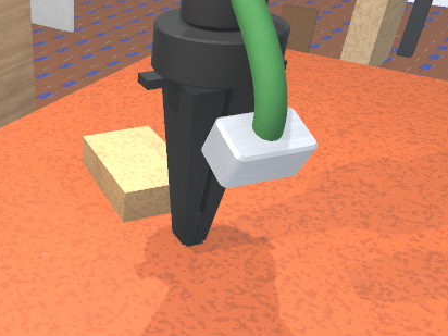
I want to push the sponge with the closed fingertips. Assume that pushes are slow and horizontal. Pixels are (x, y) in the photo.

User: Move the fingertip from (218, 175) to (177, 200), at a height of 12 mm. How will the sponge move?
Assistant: It slides, and turns clockwise by about 25° (seen from above).
